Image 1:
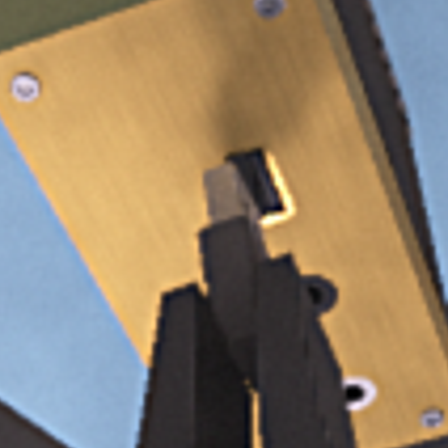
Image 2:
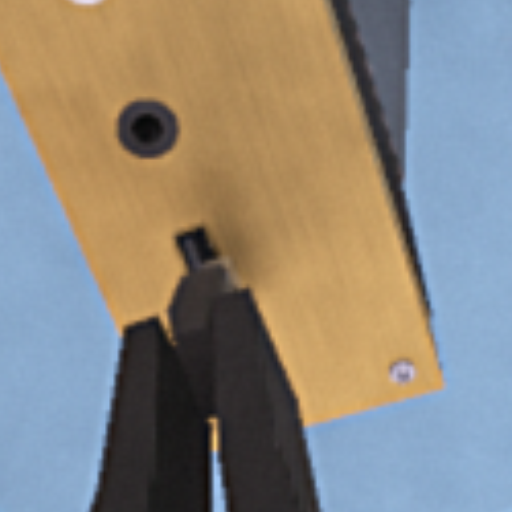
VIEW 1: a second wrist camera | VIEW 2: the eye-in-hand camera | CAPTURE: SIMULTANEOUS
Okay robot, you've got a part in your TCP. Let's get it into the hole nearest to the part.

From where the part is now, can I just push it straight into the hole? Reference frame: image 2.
Not yet. Tilt the part's rear end 5 deg to the right and 8 deg away from the viewer, pivoting on its tip. Move the part 4.3 mm to the left and 2.2 mm toward the viewer. Then guide it straight in.
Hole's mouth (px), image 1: (259, 185)
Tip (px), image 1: (231, 193)
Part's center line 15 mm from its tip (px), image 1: (245, 275)
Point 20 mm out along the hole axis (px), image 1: (267, 278)
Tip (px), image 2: (229, 295)
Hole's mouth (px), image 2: (202, 266)
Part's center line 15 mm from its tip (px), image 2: (219, 331)
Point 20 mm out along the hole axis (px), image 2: (197, 331)
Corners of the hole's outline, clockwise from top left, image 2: (173, 235), (203, 226), (231, 295), (201, 304)
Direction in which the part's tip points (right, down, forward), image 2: [0.12, -0.41, 0.91]
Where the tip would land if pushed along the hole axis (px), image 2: (230, 280)
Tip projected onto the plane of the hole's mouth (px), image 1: (230, 172)
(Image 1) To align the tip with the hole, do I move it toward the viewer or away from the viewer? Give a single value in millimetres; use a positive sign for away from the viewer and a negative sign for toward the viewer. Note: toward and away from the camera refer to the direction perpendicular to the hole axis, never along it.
2.7
